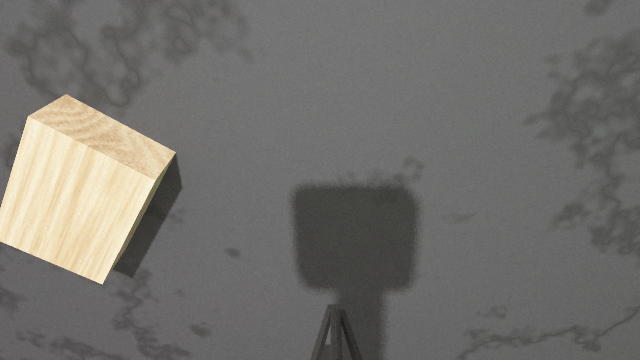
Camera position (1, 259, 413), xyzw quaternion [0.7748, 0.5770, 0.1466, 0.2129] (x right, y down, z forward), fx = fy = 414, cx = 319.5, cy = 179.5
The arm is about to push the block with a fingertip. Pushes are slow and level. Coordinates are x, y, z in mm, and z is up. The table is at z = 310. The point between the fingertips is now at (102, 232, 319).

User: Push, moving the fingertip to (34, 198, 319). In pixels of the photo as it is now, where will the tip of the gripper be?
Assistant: (137, 162)

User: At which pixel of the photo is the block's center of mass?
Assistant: (85, 194)

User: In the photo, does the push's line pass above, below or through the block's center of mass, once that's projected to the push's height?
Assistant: Above it

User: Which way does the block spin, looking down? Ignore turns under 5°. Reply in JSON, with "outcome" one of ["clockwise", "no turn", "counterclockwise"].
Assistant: {"outcome": "counterclockwise"}
